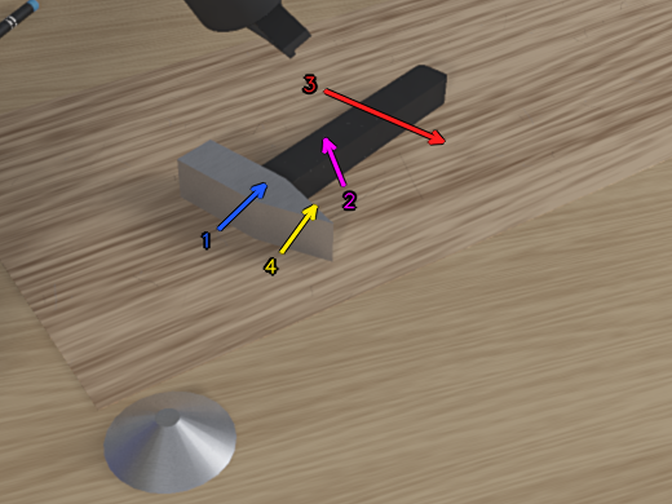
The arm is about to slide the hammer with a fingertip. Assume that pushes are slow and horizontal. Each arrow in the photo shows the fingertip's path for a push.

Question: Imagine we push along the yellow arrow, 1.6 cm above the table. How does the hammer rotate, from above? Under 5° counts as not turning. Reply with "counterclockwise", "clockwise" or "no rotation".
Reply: counterclockwise
